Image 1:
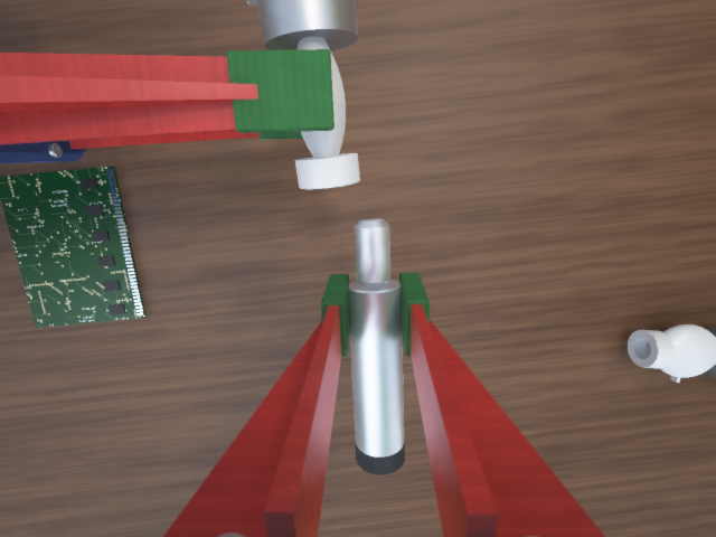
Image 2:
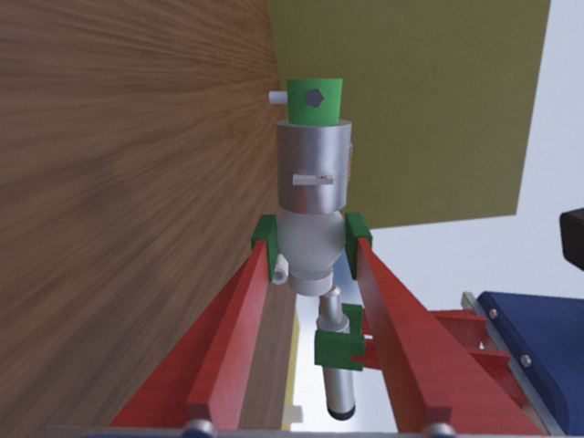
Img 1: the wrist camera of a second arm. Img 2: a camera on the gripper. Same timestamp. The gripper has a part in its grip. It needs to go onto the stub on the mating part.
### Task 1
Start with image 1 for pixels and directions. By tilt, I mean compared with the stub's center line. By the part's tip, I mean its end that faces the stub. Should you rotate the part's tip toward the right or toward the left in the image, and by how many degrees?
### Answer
Toward the left, 3°

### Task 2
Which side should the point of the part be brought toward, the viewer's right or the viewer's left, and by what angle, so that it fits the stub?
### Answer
The viewer's left, 3°

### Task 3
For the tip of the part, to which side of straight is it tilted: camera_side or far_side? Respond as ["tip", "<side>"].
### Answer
["tip", "far_side"]

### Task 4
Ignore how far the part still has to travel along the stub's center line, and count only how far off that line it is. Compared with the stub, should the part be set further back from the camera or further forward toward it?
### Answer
Further forward

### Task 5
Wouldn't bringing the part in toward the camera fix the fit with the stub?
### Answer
Yes

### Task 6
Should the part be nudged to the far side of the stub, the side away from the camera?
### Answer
No

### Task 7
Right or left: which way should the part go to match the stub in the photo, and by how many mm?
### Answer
Right, 14 mm

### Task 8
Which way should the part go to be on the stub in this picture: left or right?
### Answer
right

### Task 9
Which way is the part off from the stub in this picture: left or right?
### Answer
left
